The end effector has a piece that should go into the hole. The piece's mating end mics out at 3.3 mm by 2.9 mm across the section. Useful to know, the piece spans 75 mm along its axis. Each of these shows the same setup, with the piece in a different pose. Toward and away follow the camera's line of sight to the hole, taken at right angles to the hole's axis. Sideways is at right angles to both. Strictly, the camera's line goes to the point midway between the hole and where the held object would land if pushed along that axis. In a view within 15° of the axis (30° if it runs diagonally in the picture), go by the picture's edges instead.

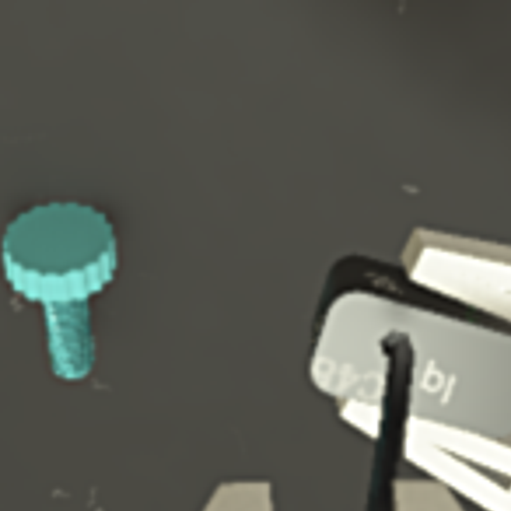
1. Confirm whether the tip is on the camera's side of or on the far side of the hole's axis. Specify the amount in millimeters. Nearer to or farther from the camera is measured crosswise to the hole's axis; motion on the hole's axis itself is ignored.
2.4 mm to the camera's side
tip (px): (402, 350)

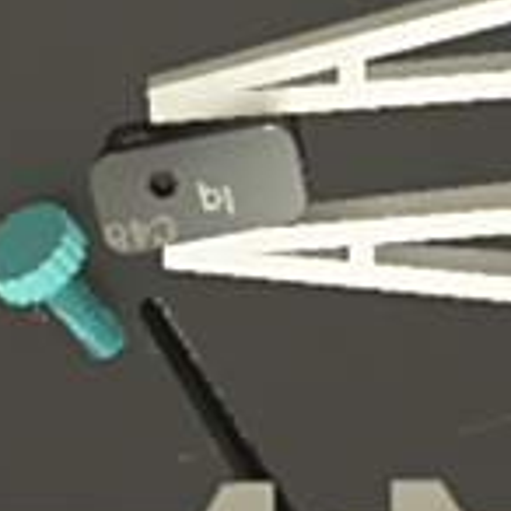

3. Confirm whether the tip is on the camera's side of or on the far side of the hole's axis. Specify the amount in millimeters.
5.7 mm to the far side
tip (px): (150, 307)

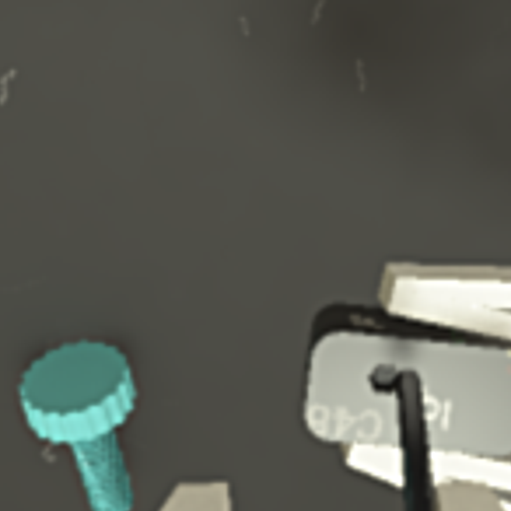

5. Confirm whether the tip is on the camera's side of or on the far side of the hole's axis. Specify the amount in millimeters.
1.3 mm to the camera's side
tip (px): (408, 379)

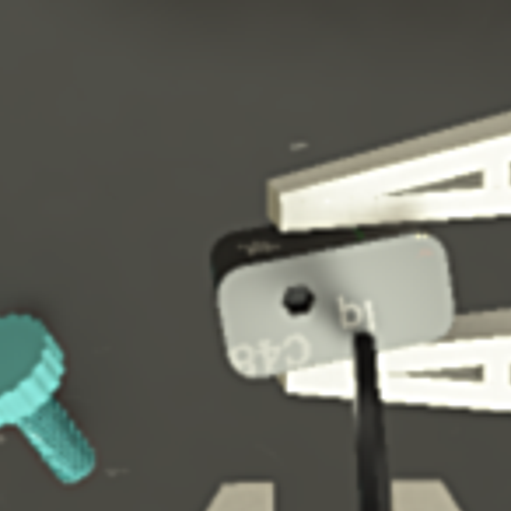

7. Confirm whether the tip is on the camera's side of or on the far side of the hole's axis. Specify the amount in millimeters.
8.0 mm to the far side
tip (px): (363, 341)

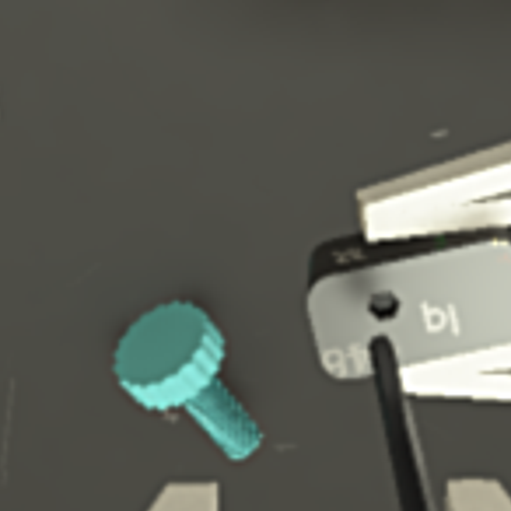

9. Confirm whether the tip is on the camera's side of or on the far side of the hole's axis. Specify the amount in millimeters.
1.4 mm to the far side
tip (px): (380, 345)

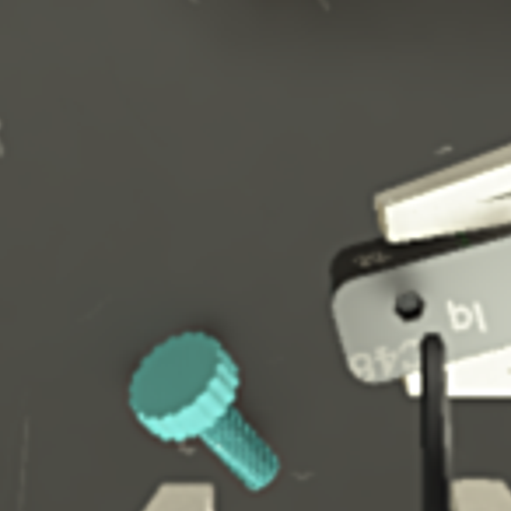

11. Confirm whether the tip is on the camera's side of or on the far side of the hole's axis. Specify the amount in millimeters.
2.2 mm to the far side
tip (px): (432, 343)

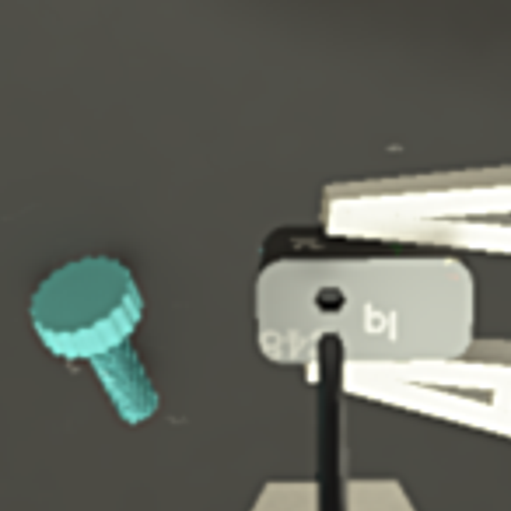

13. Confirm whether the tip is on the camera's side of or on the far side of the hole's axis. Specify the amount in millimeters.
0.0 mm
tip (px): (330, 341)

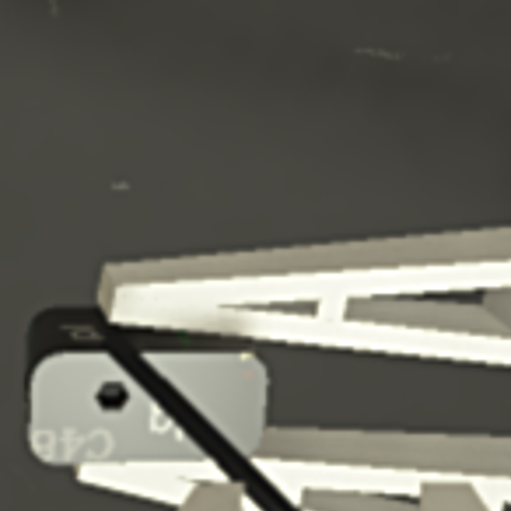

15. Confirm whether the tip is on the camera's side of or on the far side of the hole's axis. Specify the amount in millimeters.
7.4 mm to the camera's side
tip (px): (111, 341)
